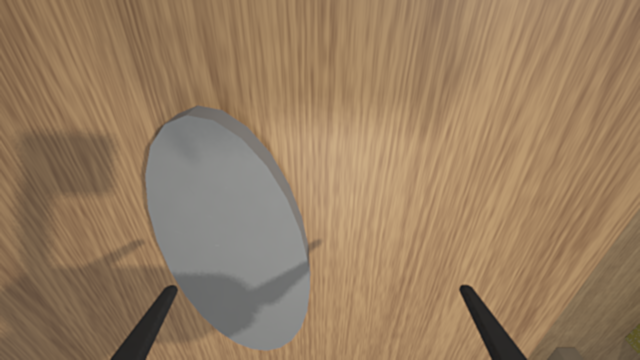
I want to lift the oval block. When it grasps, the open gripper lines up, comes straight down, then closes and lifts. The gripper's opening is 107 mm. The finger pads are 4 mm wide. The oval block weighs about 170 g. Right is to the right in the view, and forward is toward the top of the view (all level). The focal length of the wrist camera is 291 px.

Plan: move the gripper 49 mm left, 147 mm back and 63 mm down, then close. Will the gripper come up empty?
Yes

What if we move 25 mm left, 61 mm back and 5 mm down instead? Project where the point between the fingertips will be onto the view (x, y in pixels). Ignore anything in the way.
[270, 357]

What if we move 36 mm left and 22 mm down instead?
[237, 245]

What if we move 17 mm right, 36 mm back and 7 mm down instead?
[355, 325]

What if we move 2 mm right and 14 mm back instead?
[324, 310]
